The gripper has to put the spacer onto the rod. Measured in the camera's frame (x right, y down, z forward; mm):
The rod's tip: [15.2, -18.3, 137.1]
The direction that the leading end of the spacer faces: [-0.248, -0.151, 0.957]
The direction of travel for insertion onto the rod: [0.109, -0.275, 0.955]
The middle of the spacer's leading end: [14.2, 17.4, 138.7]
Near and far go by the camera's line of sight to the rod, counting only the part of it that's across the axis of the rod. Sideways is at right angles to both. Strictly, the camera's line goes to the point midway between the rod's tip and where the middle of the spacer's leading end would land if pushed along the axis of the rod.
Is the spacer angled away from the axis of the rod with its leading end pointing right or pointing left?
Left
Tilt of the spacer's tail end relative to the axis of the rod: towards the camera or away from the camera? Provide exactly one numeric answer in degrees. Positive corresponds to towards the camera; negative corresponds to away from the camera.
7
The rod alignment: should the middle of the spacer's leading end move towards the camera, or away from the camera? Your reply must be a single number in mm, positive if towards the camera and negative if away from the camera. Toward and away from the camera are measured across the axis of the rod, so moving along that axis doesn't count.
35
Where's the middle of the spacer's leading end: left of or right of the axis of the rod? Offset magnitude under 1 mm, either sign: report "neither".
neither
